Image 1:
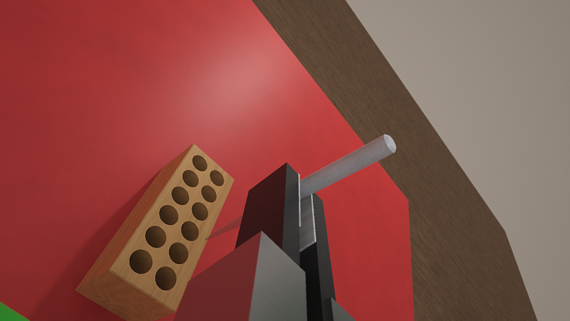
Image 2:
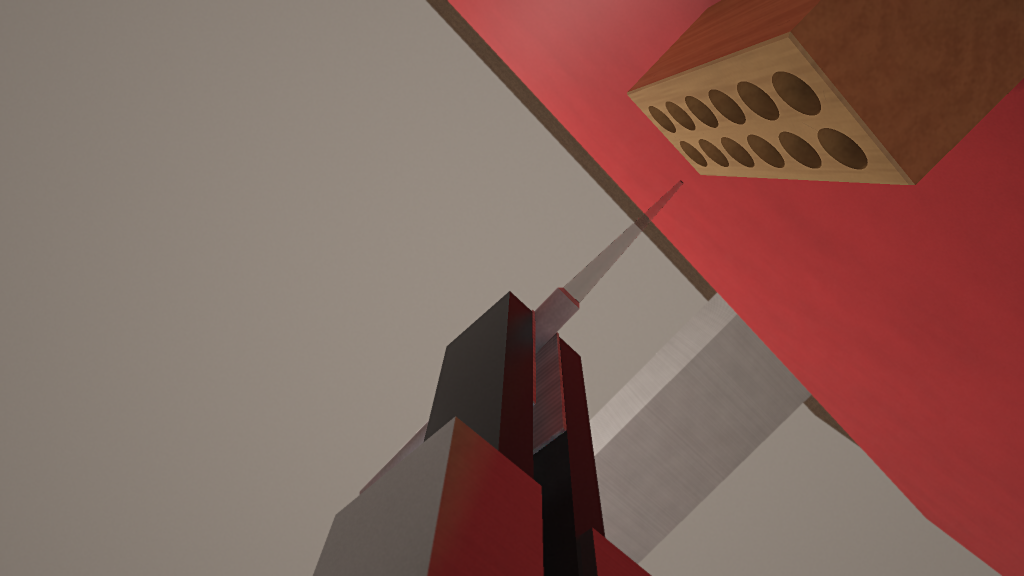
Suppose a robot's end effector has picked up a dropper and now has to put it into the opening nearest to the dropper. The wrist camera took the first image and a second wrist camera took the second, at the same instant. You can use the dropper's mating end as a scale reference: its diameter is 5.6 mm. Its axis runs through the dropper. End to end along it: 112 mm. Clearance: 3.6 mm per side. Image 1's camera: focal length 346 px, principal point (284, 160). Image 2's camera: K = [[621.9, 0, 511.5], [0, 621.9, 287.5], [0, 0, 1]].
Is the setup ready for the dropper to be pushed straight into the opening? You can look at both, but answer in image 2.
Yes. It's lined up and straight, so push it straight in.
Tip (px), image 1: (205, 239)
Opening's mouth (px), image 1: (178, 253)
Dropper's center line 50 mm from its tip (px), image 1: (271, 205)
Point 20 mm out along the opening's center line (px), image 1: (199, 242)
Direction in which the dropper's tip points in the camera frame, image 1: [-0.73, 0.44, 0.53]
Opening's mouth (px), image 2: (757, 101)
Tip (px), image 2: (681, 181)
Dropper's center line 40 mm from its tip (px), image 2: (566, 299)
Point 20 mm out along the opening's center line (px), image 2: (698, 161)
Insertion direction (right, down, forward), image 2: [0.69, -0.72, -0.07]
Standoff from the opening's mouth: 26.4 mm
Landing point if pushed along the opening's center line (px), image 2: (759, 101)
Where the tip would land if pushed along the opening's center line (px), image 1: (177, 253)
